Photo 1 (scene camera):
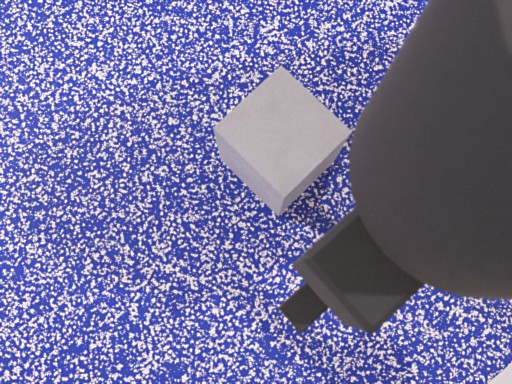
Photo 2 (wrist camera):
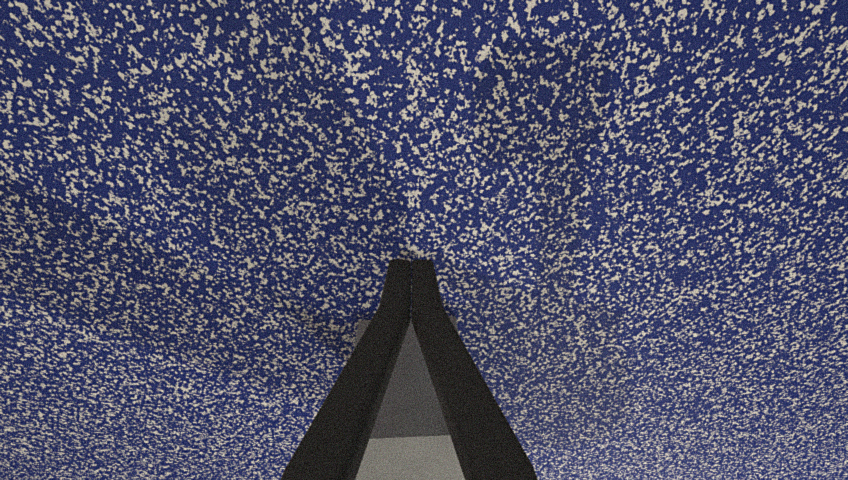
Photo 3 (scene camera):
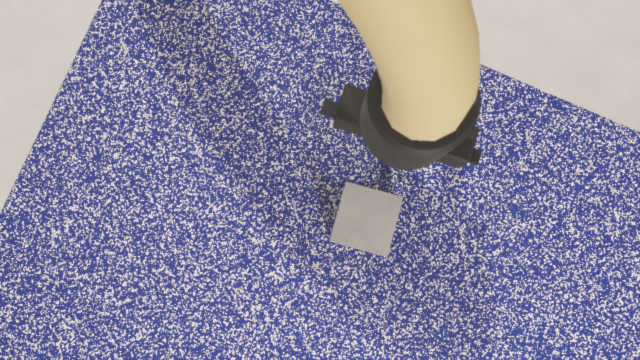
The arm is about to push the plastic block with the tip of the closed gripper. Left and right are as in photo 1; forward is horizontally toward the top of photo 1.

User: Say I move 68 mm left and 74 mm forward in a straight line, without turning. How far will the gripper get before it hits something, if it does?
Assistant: About 31 mm
